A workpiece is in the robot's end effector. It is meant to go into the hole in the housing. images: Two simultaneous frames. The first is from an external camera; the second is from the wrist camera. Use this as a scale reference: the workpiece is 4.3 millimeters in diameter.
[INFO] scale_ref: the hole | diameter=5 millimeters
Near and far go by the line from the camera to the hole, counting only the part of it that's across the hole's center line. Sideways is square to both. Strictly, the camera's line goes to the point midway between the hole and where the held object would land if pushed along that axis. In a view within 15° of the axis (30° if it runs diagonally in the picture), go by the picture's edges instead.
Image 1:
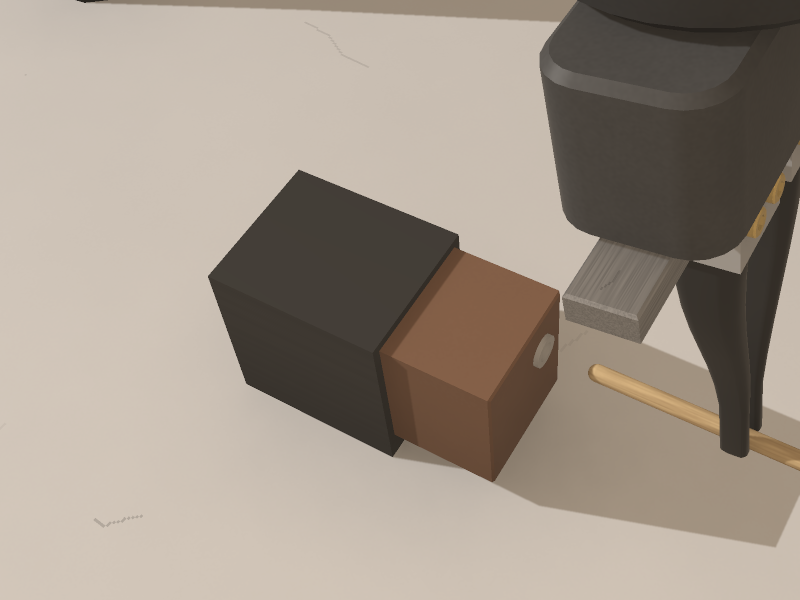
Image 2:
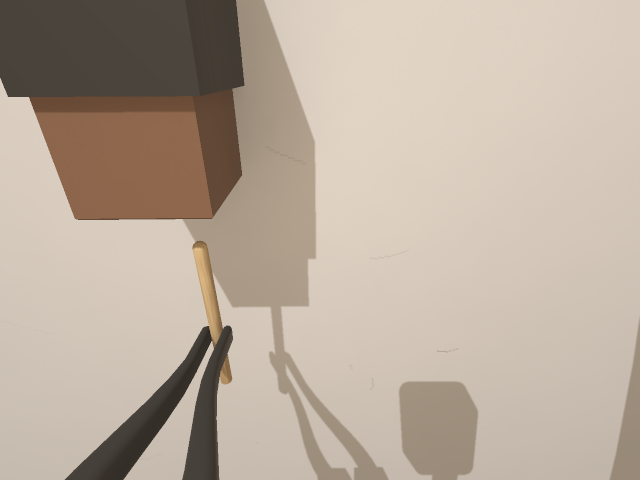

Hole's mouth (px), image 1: [546, 352]
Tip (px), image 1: [589, 369]
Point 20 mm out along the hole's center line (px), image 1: [624, 386]
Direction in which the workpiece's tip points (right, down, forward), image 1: [-0.85, -0.37, 0.37]
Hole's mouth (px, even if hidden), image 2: [191, 207]
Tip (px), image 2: [198, 241]
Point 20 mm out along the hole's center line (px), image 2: [203, 267]
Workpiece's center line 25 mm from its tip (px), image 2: [212, 308]
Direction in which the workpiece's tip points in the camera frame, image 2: [-0.01, -0.89, -0.46]
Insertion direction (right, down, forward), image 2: [0.00, -0.89, -0.46]
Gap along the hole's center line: 11 mm
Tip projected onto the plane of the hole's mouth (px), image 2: [192, 207]
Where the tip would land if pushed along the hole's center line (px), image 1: [546, 351]
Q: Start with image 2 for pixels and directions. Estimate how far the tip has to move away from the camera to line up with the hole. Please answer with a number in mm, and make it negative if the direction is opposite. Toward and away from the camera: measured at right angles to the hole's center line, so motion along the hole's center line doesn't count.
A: 0
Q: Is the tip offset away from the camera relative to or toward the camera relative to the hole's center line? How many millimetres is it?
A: 0 mm
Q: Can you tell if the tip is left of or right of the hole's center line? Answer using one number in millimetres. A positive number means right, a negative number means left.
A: 0
